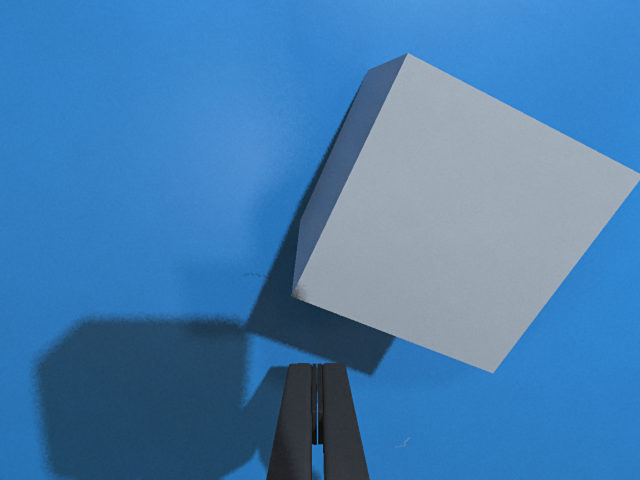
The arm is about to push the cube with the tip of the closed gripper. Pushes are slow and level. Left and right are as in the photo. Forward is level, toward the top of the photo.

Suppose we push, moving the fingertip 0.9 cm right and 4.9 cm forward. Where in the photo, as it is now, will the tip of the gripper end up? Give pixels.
[365, 167]

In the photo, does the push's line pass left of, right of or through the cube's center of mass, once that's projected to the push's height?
Left of it

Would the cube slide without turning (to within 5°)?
No

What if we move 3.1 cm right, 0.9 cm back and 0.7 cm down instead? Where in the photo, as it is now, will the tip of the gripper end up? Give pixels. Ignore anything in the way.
[433, 384]
